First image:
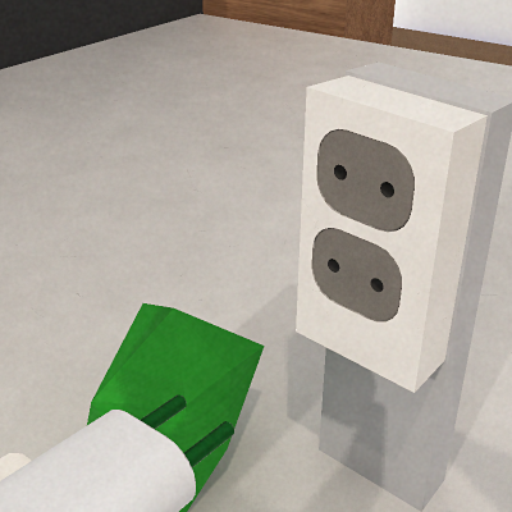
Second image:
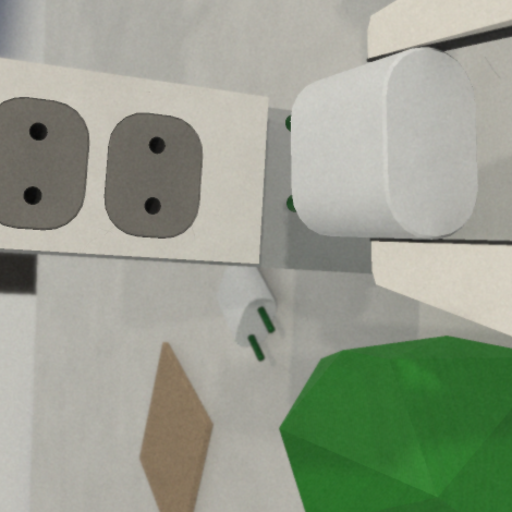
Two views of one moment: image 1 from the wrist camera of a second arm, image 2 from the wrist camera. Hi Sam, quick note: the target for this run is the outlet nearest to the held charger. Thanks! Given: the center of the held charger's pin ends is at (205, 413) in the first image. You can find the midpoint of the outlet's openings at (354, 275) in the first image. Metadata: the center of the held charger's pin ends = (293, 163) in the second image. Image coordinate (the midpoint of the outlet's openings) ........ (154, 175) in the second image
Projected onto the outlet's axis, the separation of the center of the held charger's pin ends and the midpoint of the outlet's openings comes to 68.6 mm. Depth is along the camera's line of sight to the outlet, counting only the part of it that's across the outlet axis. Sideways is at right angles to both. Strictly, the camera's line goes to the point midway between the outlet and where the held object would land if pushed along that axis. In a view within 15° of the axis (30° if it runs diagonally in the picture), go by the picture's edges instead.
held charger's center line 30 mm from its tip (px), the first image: (109, 484)
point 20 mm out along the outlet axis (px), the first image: (319, 300)
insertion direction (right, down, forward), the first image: [0.51, -0.32, 0.79]
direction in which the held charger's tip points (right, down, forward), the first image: [0.52, -0.32, 0.79]
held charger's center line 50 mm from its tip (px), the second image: (421, 144)
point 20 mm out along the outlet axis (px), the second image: (175, 170)
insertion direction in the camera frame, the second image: [-0.38, 0.08, 0.92]
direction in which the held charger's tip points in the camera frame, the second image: [-0.38, 0.07, 0.92]
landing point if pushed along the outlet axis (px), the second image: (193, 181)
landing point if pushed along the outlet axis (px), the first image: (351, 304)
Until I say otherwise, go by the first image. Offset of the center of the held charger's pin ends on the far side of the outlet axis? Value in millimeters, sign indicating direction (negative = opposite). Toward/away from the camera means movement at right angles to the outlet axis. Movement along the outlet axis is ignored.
10.3
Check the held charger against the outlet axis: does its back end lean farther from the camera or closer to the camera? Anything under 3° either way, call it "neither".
neither
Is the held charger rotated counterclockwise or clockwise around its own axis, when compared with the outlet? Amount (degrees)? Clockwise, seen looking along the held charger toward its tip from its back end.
counterclockwise, 4.8°
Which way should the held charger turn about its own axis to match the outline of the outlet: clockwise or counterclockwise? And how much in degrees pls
clockwise, 4.8°
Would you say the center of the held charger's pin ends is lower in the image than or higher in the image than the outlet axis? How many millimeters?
lower, 7.6 mm
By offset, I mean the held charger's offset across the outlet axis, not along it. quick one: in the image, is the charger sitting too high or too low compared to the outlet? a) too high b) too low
b
